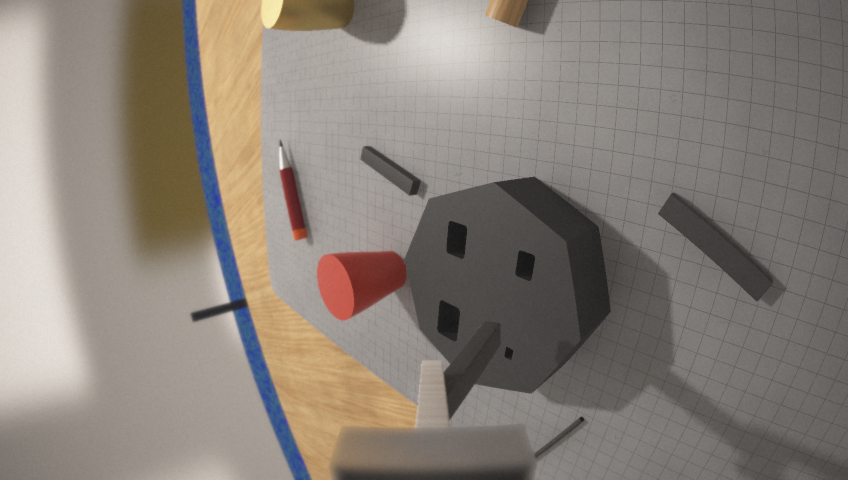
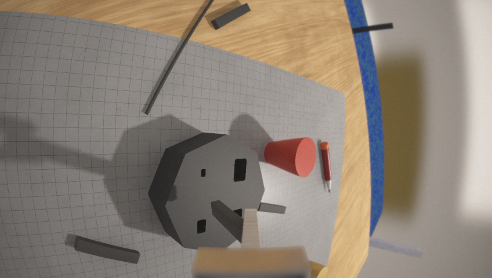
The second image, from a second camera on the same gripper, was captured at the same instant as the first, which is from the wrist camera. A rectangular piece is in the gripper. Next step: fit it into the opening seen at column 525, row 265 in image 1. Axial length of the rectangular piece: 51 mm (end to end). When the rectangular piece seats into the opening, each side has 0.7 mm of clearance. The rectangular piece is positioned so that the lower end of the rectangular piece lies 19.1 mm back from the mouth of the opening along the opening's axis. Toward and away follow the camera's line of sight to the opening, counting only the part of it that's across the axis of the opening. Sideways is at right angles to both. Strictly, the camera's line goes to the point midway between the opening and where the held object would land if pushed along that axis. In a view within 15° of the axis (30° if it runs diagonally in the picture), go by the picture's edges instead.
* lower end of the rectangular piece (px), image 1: (492, 333)
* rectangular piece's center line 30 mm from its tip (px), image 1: (459, 378)
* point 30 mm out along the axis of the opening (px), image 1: (476, 287)
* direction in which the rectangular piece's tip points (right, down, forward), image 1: [0.48, -0.27, 0.84]
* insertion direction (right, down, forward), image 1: [0.72, -0.18, 0.67]
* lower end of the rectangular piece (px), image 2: (216, 207)
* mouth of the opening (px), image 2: (201, 226)
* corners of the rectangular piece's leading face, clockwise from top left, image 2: (210, 201), (219, 199), (221, 213), (212, 215)
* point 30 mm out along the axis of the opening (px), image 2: (227, 242)
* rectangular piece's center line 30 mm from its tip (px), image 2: (234, 224)
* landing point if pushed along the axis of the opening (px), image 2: (199, 199)
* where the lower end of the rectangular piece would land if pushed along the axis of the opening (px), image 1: (520, 316)

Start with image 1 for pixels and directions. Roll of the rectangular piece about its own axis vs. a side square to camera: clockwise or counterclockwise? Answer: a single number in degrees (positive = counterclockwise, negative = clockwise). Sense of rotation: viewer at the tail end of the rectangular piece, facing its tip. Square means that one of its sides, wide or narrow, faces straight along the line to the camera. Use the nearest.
32

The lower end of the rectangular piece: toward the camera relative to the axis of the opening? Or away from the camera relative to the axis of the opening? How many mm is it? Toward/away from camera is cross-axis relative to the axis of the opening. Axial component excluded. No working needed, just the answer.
away, 13.3 mm

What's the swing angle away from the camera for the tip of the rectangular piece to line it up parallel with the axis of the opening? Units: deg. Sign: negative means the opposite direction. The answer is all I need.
-13

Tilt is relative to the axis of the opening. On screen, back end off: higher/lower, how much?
Lower, 13°

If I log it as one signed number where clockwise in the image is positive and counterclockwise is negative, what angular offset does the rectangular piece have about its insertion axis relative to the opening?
-10°

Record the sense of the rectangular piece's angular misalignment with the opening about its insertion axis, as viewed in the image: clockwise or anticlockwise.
anticlockwise
